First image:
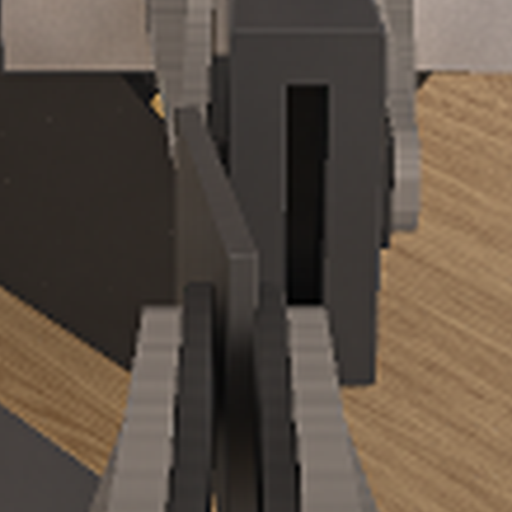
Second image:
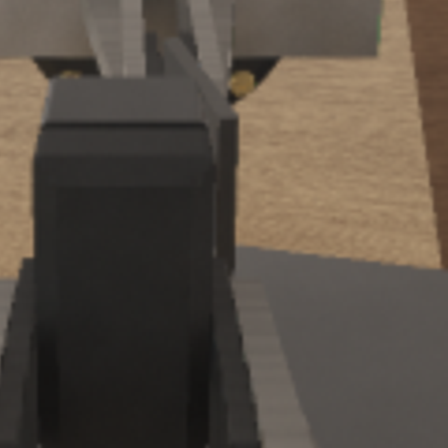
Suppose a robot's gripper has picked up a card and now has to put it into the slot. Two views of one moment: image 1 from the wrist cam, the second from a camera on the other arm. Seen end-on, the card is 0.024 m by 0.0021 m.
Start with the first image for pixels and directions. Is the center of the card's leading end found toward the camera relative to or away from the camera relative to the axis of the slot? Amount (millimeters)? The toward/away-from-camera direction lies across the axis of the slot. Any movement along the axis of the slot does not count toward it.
toward, 0.6 mm
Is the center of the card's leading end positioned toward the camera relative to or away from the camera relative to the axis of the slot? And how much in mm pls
toward, 0.6 mm
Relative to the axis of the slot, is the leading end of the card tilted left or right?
left
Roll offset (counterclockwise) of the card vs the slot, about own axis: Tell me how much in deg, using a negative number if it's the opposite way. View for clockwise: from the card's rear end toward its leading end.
0
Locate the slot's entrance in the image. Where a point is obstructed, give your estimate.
x=304, y=216
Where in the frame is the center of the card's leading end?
x=187, y=231
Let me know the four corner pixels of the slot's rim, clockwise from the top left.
x=287, y=87, x=326, y=87, x=320, y=338, x=283, y=338
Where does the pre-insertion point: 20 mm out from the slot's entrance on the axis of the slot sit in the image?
x=315, y=313
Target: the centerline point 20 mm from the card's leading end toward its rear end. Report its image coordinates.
x=218, y=332
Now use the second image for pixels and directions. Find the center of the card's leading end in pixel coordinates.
x=226, y=225
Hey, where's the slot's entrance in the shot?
x=123, y=246
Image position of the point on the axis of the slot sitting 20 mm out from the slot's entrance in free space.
x=123, y=175
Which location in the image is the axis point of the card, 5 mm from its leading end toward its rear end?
x=215, y=207
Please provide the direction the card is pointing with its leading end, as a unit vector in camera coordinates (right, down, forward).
[0.15, 0.33, -0.93]
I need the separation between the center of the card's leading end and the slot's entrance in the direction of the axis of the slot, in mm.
4.4 mm
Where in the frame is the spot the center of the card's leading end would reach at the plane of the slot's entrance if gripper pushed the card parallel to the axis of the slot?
x=230, y=243
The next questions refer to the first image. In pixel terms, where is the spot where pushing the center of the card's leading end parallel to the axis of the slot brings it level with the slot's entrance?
x=188, y=212
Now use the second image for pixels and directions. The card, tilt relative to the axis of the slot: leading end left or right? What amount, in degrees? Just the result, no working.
right, 9°
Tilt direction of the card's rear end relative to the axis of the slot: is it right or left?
left
